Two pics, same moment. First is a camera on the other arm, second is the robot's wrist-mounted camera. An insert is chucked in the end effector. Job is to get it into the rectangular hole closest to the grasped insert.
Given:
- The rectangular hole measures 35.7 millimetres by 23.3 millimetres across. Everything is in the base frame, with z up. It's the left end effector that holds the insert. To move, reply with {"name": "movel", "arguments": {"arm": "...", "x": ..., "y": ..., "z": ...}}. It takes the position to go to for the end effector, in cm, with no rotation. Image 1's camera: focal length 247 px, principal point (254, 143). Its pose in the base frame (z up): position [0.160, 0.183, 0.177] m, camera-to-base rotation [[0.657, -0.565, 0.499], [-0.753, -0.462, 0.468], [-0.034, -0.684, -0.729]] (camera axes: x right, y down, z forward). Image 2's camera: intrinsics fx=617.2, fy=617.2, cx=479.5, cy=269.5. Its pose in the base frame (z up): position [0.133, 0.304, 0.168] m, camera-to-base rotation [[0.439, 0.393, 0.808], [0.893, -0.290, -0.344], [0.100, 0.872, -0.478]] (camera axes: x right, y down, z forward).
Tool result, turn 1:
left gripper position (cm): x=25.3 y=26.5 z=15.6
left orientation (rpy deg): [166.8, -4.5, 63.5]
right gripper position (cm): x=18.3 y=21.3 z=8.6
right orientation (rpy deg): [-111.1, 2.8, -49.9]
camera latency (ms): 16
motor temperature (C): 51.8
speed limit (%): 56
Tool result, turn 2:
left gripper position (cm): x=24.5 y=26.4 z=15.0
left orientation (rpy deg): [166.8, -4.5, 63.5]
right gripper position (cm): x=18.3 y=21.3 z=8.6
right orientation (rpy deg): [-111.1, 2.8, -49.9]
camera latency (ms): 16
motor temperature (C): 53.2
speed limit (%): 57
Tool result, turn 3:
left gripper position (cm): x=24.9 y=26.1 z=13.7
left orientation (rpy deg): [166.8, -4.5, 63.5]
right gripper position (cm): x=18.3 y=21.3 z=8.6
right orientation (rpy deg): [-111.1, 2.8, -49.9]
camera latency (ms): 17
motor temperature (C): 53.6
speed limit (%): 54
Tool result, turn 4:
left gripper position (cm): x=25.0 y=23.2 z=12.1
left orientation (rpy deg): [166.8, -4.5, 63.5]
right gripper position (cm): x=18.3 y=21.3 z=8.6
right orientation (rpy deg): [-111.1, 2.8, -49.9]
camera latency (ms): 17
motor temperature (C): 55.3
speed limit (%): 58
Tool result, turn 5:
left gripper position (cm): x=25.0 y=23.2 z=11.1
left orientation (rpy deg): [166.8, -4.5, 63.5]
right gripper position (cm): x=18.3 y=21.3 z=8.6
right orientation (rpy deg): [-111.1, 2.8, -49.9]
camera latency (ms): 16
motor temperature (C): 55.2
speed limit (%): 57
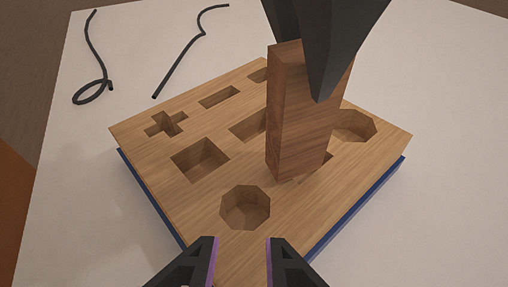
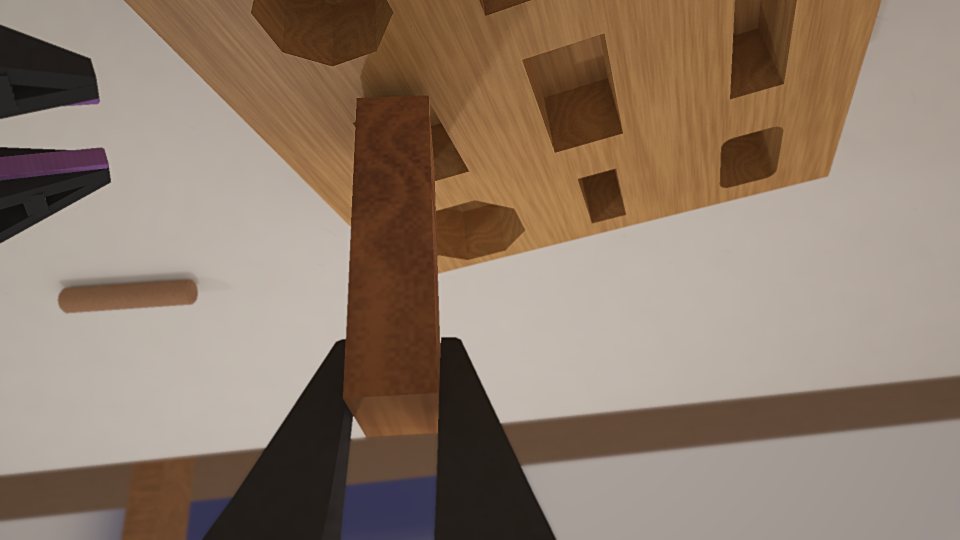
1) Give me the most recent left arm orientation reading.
[166.8, -4.5, 63.5]
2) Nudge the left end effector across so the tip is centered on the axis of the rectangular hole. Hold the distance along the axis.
{"name": "movel", "arguments": {"arm": "left", "x": 26.2, "y": 23.0, "z": 11.1}}
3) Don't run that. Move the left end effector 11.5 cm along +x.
{"name": "movel", "arguments": {"arm": "left", "x": 36.5, "y": 23.2, "z": 11.1}}
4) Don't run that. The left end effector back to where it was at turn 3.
{"name": "movel", "arguments": {"arm": "left", "x": 24.9, "y": 26.1, "z": 13.7}}
